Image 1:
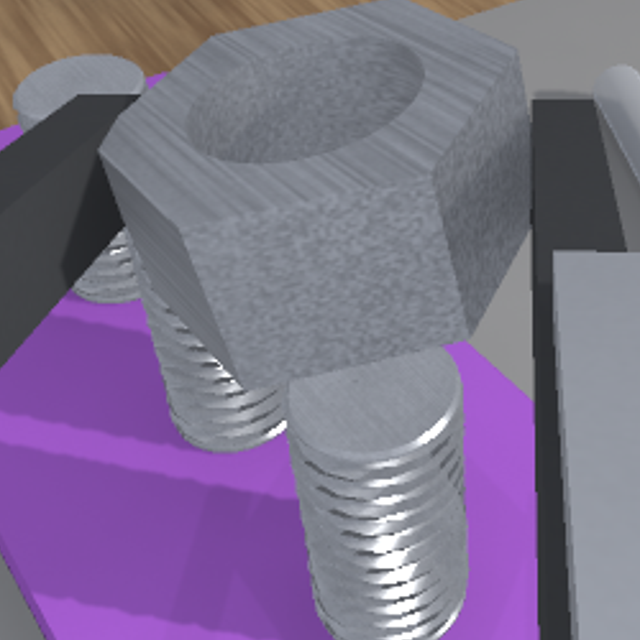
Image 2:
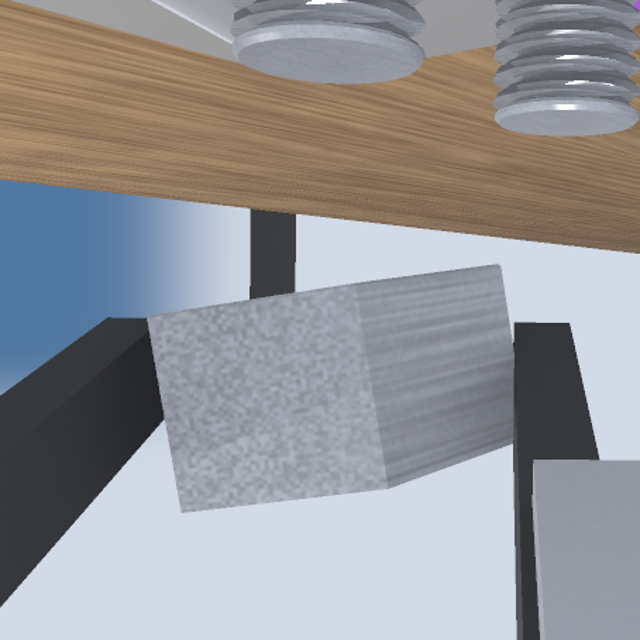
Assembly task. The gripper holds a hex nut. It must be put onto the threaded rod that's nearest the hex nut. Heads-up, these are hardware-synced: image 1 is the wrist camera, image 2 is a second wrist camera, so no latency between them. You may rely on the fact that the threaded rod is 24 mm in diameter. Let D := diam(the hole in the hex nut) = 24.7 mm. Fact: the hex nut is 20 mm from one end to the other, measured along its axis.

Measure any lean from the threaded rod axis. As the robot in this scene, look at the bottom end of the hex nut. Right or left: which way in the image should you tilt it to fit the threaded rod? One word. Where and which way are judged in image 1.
left
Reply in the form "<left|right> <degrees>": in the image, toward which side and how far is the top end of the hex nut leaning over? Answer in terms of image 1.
left 9
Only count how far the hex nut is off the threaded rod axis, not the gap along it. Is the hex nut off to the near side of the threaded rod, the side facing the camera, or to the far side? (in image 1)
near
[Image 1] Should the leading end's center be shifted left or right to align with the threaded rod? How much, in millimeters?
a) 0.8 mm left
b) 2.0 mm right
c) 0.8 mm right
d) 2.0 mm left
c
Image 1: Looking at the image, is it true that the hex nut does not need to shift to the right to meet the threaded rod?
No
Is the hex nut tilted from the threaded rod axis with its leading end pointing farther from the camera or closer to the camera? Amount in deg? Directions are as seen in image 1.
4° closer
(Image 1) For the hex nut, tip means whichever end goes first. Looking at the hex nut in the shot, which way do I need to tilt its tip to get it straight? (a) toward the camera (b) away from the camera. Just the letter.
b
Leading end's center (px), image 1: x=352, y=248
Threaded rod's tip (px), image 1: x=372, y=385
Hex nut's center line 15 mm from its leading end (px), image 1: x=319, y=137
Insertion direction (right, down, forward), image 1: [-0.01, 0.83, 0.56]
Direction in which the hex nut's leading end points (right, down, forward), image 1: [0.15, 0.84, 0.52]
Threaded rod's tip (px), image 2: x=329, y=62
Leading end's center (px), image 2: x=317, y=292
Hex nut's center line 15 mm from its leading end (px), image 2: x=338, y=416
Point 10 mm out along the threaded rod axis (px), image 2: x=328, y=144
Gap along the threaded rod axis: 28.3 mm
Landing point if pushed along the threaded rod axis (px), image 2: x=319, y=50
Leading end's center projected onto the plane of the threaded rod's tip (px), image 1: x=369, y=417
